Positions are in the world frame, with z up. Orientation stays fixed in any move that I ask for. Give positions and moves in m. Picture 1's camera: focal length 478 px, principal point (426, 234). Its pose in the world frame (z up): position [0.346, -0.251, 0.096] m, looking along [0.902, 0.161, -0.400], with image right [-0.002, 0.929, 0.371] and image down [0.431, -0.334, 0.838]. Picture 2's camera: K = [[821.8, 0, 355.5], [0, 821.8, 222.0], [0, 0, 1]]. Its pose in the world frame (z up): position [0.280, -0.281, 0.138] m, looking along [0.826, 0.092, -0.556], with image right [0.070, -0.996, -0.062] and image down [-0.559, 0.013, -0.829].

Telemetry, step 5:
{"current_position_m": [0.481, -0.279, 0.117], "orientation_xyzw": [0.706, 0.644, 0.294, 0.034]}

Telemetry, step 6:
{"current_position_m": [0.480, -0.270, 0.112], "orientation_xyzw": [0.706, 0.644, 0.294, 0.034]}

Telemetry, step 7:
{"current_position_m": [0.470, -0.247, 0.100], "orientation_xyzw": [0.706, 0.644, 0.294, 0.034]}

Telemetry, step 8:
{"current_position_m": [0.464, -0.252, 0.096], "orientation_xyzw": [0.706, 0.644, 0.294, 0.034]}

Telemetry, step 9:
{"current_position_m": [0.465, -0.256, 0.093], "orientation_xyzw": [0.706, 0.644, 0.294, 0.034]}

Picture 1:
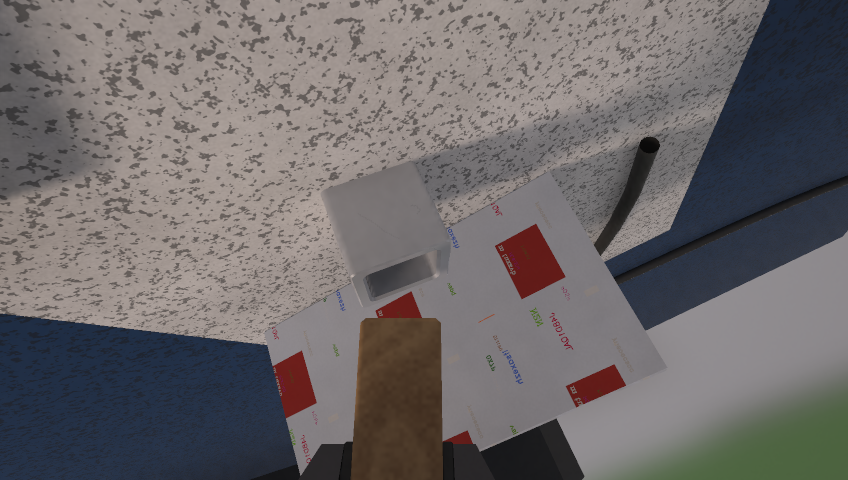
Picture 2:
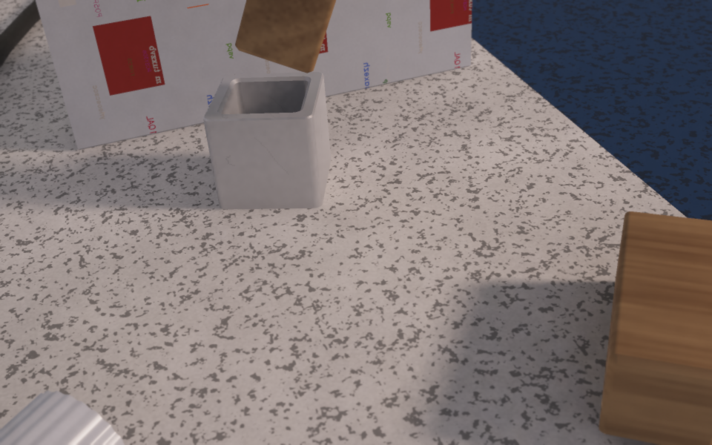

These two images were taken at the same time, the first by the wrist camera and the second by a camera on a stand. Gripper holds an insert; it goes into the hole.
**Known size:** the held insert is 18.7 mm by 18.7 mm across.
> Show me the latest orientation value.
[0.706, 0.644, 0.294, 0.034]
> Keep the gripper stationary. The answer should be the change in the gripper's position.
[0.000, 0.000, 0.000]
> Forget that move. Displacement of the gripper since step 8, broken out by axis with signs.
[0.001, -0.004, -0.003]
